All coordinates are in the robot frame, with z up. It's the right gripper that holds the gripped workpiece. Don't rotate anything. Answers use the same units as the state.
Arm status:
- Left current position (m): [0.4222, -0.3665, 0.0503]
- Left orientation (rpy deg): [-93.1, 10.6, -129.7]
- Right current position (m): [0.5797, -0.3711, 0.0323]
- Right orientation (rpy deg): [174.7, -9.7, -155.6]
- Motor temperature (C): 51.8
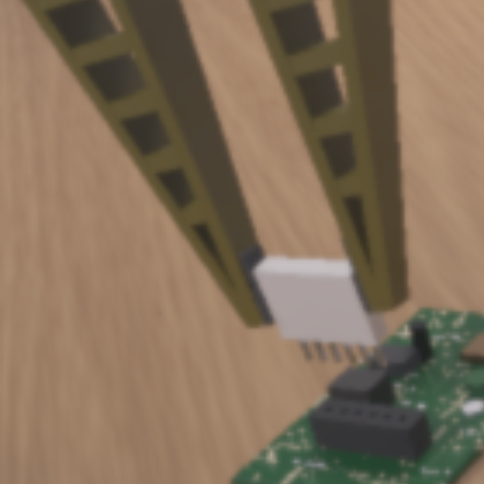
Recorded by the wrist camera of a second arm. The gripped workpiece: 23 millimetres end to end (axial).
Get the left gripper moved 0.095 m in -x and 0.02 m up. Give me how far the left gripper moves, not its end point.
[-0.0950, 0.0000, 0.0200]

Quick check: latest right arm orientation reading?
[174.7, -9.7, -155.6]
